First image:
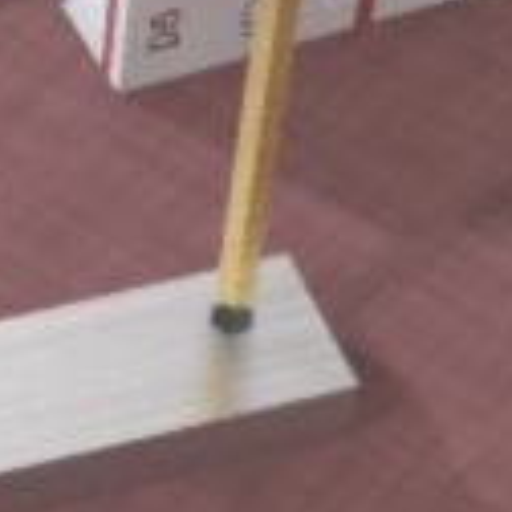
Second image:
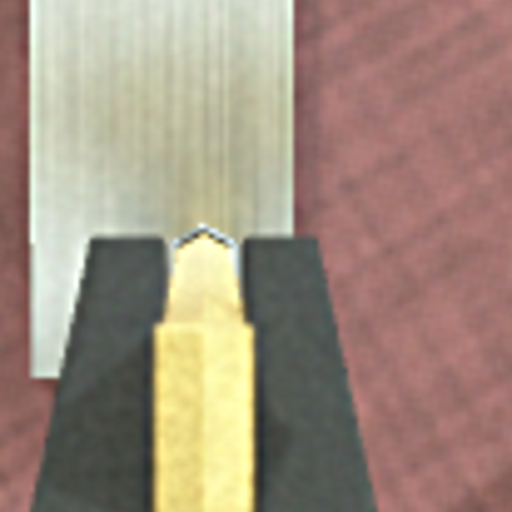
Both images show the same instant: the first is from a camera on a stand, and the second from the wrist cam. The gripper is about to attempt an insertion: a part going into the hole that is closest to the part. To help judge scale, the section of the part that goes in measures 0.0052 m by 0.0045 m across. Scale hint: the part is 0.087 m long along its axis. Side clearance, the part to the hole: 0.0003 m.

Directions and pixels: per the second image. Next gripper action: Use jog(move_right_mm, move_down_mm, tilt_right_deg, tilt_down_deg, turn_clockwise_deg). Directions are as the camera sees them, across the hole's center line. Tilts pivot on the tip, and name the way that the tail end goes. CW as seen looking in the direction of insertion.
jog(0.0, 0.0, 0, 0, 0)
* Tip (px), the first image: (235, 294)
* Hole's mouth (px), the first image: (232, 316)
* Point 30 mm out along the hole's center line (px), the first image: (259, 135)
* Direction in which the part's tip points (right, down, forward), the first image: [0.02, 0.56, 0.83]
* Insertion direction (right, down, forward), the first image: [0.02, 0.56, 0.83]
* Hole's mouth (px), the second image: (203, 261)
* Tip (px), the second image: (203, 264)
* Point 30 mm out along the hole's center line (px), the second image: (203, 287)
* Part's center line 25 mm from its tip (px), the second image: (203, 286)
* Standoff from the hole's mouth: 0.0039 m
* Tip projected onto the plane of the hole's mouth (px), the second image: (203, 261)
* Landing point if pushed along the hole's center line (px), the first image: (232, 316)
